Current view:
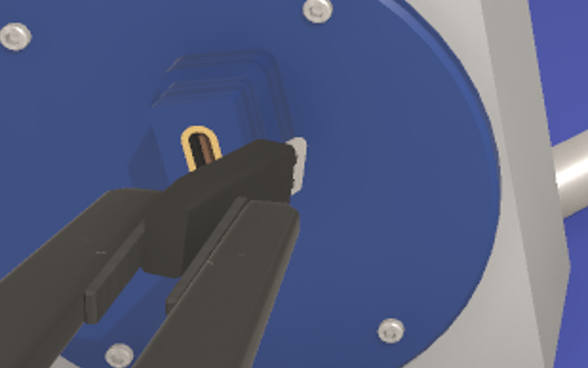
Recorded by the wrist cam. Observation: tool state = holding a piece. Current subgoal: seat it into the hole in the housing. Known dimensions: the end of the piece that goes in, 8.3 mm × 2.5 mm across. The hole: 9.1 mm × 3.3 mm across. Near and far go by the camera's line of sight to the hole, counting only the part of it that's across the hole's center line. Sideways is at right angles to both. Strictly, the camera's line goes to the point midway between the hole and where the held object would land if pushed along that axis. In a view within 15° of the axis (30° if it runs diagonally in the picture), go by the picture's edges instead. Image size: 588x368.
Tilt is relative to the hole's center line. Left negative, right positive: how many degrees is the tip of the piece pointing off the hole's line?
16°
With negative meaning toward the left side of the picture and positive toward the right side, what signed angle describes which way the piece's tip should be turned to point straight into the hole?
-16°
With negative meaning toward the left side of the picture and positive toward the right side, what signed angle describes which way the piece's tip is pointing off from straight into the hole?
+16°
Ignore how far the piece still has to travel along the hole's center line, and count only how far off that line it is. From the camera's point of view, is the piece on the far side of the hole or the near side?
The near side
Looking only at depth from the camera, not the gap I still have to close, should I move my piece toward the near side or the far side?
Toward the far side.
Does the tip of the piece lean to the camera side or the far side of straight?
It leans to the far side, by 9°.
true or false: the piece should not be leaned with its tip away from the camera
true
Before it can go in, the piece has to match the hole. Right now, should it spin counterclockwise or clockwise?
counterclockwise
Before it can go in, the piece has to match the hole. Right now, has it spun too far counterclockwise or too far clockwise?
clockwise
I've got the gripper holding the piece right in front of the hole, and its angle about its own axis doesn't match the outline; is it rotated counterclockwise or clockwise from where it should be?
It's rotated 13° clockwise from where it should be.
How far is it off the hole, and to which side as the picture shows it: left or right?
11.7 mm to the right
